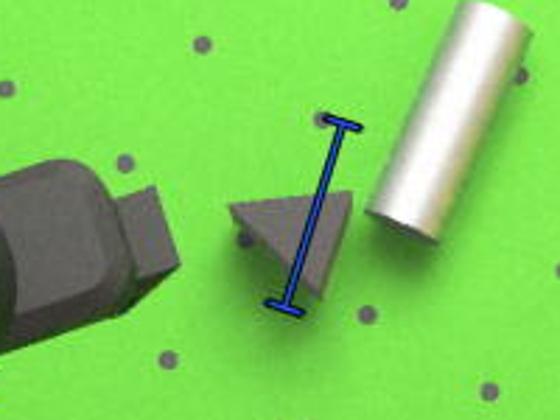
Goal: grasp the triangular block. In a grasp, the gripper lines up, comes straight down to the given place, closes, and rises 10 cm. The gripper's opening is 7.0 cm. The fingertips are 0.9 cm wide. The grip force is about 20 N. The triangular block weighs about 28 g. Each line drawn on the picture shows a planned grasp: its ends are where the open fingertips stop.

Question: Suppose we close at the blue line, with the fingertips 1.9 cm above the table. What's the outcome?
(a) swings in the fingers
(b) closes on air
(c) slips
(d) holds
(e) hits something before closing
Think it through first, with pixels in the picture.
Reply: Open fingertips: (284, 307) and (342, 123)
Way in: clear.
The fingers overlap it by 2.3 cm from their tips.
Width at the pads: 3.0 cm
Once gripped, the pads press on it about 25° from head-on.
Weight: about 28 g
Center of mass: (300, 236), 0.2 cm horizontally from the middle of where it's gripped
The pads can hold that.
Answer: d
